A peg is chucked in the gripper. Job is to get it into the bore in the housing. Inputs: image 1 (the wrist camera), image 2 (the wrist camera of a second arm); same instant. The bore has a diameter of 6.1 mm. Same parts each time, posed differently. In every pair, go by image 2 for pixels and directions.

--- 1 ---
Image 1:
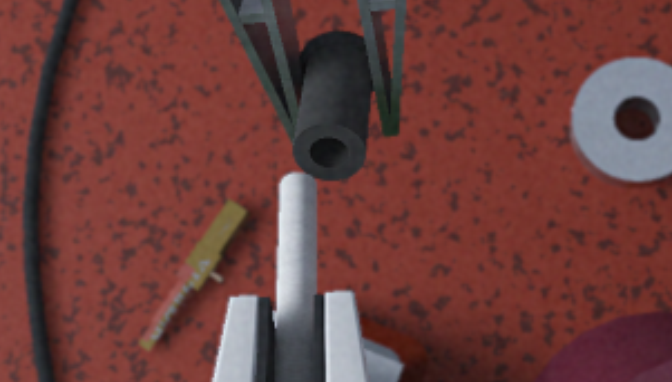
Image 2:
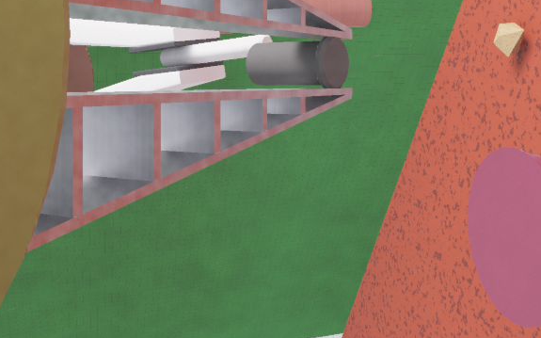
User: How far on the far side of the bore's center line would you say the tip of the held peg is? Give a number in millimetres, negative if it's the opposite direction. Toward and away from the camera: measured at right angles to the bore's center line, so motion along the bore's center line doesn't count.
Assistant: +5.1
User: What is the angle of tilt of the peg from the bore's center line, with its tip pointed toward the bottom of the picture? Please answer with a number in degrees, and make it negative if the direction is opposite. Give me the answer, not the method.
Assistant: -5
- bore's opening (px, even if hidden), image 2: [259, 64]
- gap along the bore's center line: 0.8 mm

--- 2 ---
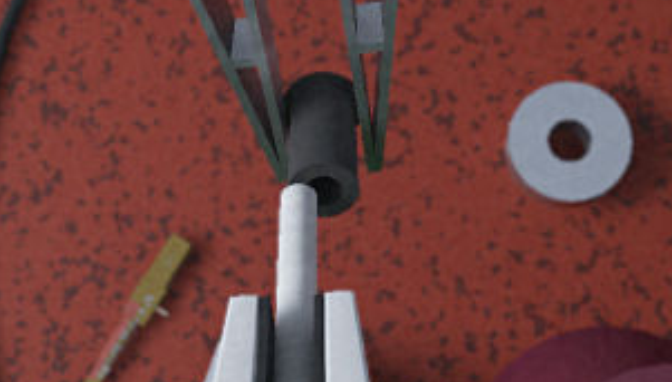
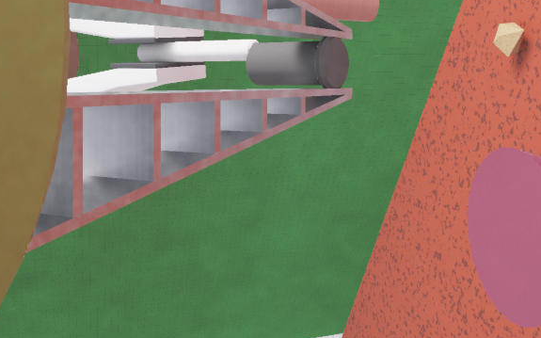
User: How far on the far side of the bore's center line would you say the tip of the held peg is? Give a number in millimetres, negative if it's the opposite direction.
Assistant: -0.2
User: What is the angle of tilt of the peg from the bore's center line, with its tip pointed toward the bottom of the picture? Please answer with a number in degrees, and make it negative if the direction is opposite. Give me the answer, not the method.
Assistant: 0
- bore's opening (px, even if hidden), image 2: [259, 64]
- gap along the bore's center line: 0.8 mm

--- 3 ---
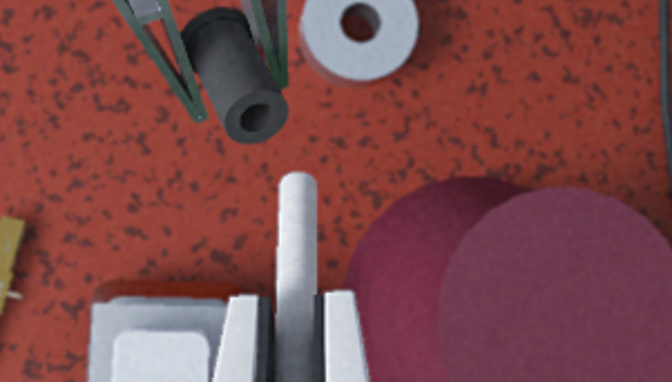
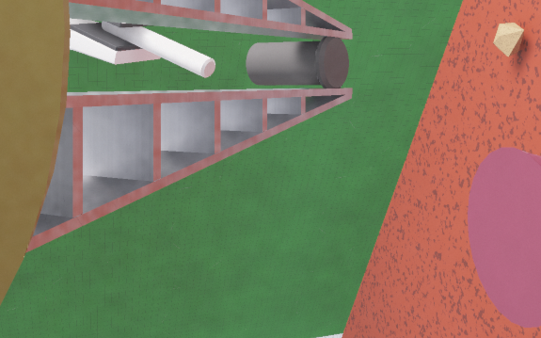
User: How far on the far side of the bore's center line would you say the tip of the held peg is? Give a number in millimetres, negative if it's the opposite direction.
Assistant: +0.1
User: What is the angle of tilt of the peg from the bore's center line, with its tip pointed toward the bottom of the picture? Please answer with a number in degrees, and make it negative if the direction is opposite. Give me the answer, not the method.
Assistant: +21
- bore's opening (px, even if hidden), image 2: [259, 64]
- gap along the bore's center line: 17.3 mm

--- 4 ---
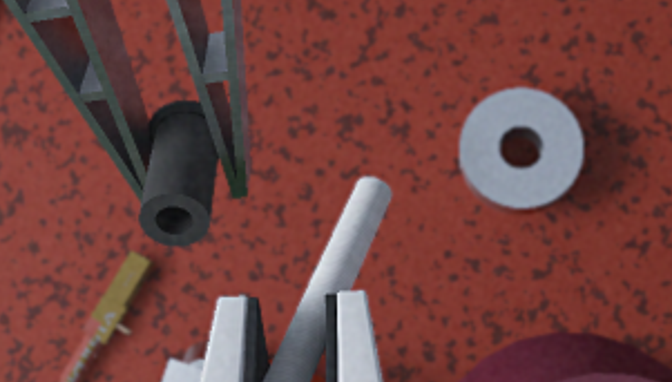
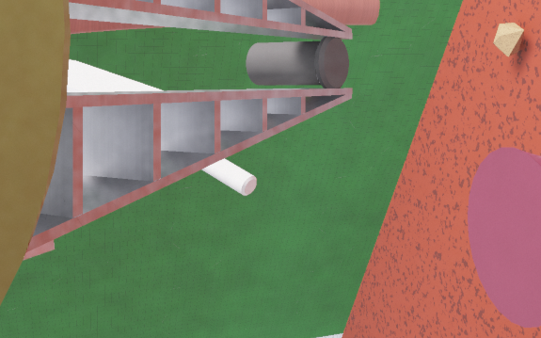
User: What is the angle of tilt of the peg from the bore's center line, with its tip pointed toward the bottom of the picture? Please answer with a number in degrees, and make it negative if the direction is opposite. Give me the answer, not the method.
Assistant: +21
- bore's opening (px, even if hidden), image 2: [259, 64]
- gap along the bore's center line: 1.4 mm

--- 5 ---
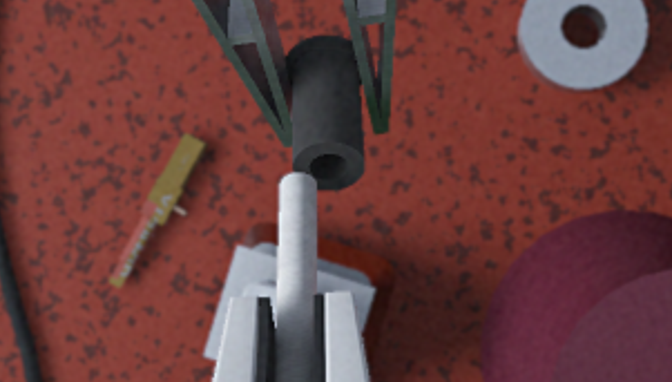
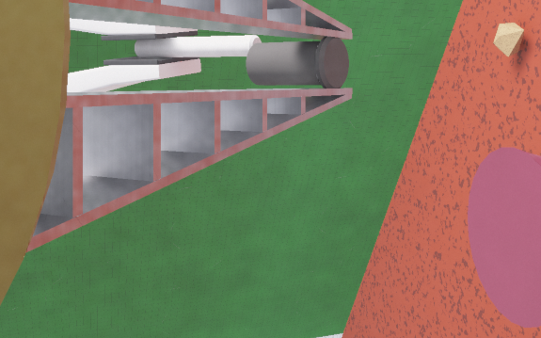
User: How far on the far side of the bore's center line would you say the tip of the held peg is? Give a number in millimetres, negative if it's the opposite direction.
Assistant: +1.2
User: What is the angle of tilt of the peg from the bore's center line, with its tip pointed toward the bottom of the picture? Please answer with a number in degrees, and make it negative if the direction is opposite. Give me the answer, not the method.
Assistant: 0
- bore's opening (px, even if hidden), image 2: [259, 64]
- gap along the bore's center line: 1.4 mm

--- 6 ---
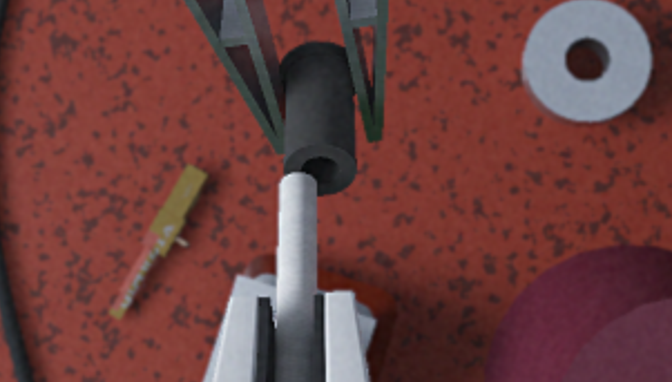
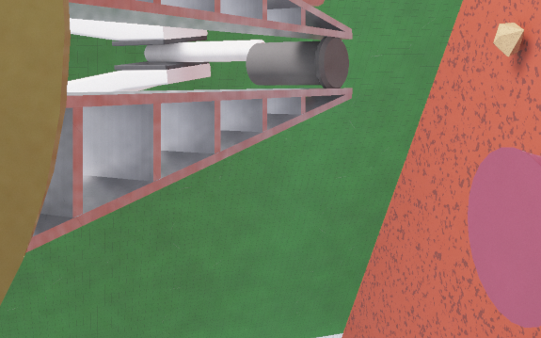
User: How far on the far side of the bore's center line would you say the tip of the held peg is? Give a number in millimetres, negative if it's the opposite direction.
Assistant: +2.0
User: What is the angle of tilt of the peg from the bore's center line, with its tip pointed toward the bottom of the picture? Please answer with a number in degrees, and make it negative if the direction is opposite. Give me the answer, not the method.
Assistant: 0
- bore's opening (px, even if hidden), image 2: [259, 64]
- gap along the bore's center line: 0.2 mm
